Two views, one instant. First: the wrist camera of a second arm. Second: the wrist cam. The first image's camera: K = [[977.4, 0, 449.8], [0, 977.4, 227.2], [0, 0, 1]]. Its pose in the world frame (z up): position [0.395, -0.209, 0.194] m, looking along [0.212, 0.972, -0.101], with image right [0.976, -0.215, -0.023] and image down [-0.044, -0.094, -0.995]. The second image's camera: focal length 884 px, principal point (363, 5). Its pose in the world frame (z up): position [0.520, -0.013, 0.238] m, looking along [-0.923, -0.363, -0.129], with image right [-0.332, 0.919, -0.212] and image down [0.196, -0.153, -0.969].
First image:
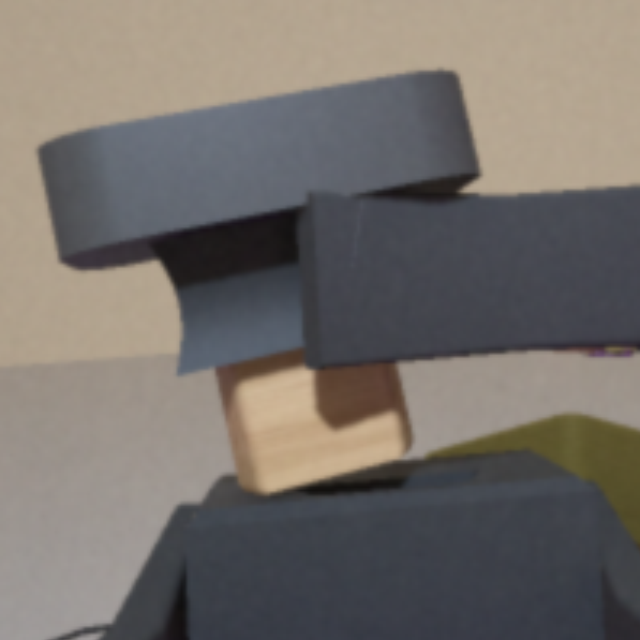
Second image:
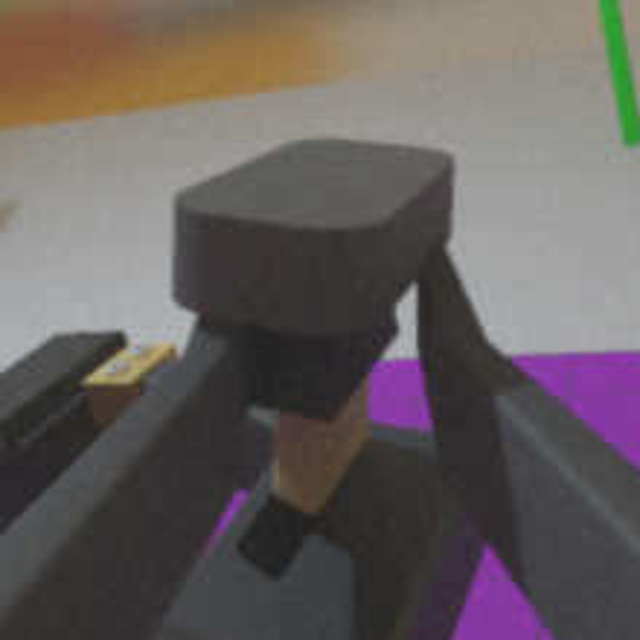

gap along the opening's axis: 2.0 mm
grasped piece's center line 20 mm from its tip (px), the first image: (300, 324)

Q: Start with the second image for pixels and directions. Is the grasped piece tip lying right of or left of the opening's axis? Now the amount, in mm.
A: 4.7 mm right

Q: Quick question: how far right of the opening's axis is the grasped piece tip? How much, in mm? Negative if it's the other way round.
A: 4.7
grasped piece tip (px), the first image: (332, 471)
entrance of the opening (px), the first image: (388, 483)
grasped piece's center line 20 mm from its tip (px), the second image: (324, 345)
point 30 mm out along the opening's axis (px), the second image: (284, 332)
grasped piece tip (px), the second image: (320, 468)
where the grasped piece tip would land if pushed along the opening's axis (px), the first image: (332, 487)

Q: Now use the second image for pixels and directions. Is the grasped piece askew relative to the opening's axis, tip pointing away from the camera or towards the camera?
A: towards
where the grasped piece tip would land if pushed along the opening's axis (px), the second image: (320, 479)

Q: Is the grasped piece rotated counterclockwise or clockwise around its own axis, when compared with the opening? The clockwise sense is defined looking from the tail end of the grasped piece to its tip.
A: counterclockwise

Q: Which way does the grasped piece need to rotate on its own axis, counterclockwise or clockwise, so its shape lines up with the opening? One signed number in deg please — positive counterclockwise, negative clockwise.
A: -4

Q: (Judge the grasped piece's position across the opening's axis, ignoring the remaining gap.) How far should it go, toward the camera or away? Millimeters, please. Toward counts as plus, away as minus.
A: +5.8 mm

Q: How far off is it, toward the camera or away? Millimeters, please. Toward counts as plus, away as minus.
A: -5.8 mm
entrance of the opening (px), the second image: (292, 509)

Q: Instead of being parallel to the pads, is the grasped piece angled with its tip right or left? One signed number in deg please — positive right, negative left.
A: -4
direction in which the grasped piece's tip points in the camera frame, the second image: [-0.03, 1.00, 0.05]
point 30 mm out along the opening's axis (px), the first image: (375, 258)

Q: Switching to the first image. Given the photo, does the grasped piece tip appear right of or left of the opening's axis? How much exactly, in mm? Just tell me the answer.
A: 7.4 mm left
